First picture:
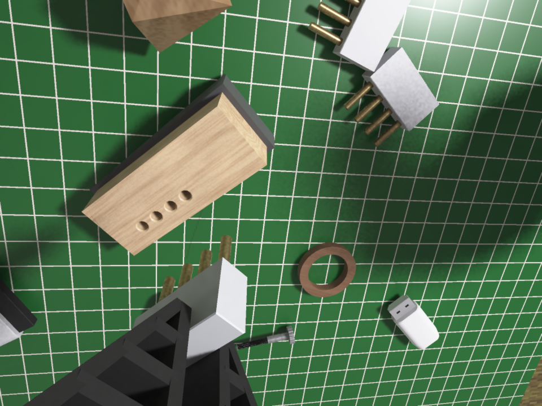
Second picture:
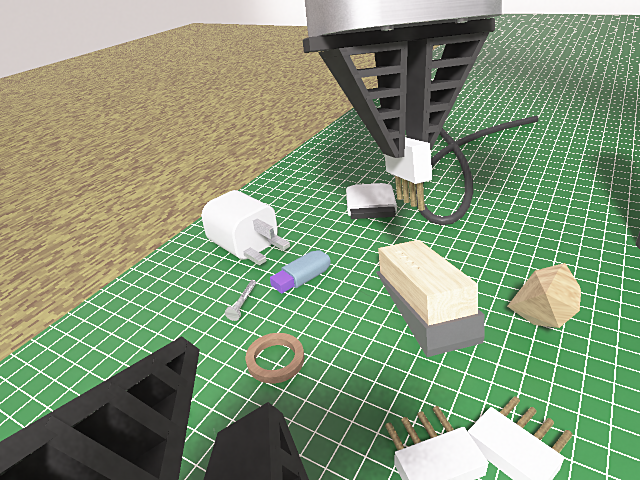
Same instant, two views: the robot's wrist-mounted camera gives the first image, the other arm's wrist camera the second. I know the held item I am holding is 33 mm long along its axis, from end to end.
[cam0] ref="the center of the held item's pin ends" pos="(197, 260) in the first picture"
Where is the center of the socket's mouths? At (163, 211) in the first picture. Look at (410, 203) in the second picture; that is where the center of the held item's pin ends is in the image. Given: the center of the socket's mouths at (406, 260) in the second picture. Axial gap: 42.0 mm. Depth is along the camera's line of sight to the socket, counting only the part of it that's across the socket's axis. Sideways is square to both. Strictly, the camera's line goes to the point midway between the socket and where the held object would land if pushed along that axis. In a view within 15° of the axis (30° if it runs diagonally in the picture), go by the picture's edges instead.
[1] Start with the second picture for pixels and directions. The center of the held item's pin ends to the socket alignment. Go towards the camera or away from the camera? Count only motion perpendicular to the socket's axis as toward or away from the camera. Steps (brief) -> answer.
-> The second picture: leading end at (410, 203), socket at (406, 260)
The first picture: leading end at (197, 260), socket at (163, 211)
Let g be the gap along the axis, d the offset away from the second picture's camera, and s the offset to the right in the second picture
s ≈ 3.9 mm
In the second picture it looks 29.1 mm out along the axis: 0.91 g + 0.41 d = 29.1
In the first picture it looks 14.5 mm across the axis (right is positive): -0.76 d - 0.65 s = 14.5
Solving: g = 42.1 mm, d = -22.4 mm
Answer: away
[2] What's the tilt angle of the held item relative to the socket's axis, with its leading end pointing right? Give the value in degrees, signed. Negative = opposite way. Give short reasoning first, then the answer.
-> Leading end at (410, 203)
30 mm back along its center line: (405, 146)
If it were straight, that would be at (406, 146)
The difference has a component of 1.5 px left
At about 2.05 px/mm, that's 1.5 / 2.05 = 0.7 mm
Its back end leans asin(0.7 / 30) = 1° that way, so its leading end points right
Answer: 1
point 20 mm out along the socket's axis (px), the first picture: (150, 241)
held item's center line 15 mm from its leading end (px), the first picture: (189, 297)
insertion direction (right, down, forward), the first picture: [-0.01, -0.52, 0.85]
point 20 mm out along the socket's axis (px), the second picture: (404, 228)
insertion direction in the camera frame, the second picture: [0.13, 0.93, 0.35]
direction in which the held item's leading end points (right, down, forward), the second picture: [0.15, 0.92, 0.35]
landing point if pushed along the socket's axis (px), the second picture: (414, 276)
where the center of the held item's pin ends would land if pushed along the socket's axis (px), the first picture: (213, 190)
